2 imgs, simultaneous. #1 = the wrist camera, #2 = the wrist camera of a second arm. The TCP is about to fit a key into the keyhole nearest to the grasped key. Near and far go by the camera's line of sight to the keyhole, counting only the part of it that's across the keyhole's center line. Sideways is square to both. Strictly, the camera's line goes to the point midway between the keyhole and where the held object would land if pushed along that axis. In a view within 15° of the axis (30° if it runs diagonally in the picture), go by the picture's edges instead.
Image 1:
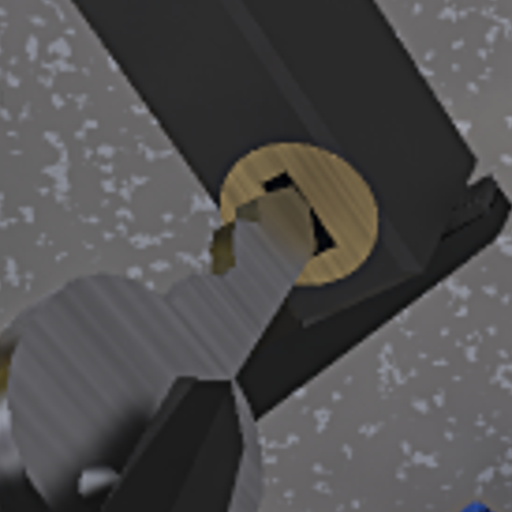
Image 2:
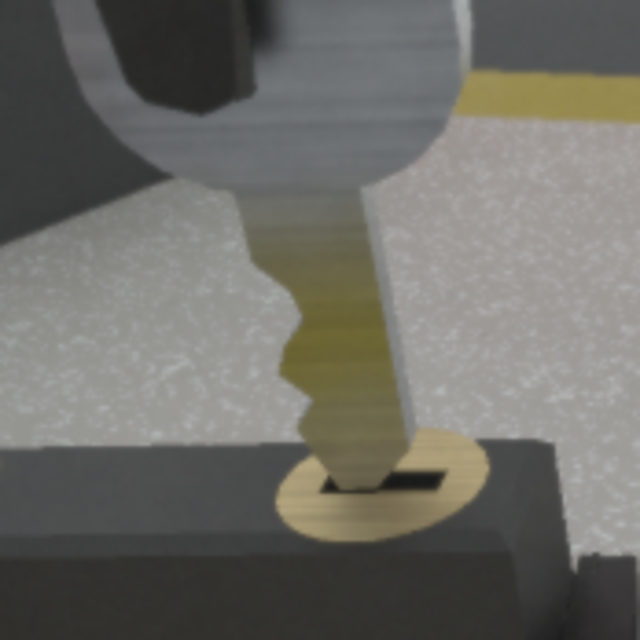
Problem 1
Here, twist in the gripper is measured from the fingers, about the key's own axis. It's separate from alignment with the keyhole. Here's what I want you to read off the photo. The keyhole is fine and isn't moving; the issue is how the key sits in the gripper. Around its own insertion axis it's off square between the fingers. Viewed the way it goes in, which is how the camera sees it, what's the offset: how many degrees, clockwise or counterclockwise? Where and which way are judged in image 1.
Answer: 28.3 degrees counterclockwise
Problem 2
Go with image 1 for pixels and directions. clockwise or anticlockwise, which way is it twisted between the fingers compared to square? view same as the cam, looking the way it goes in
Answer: anticlockwise
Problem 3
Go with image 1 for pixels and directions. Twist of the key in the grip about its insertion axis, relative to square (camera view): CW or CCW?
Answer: CCW
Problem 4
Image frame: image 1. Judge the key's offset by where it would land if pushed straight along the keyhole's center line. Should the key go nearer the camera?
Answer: No
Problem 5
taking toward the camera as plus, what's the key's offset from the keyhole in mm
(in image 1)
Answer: +0.8 mm
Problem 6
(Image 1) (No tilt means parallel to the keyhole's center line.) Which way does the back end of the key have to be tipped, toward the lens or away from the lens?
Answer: Toward the lens
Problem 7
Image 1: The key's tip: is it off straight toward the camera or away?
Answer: Toward, by 4.0°.
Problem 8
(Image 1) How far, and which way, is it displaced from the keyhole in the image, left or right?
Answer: 1.2 mm left
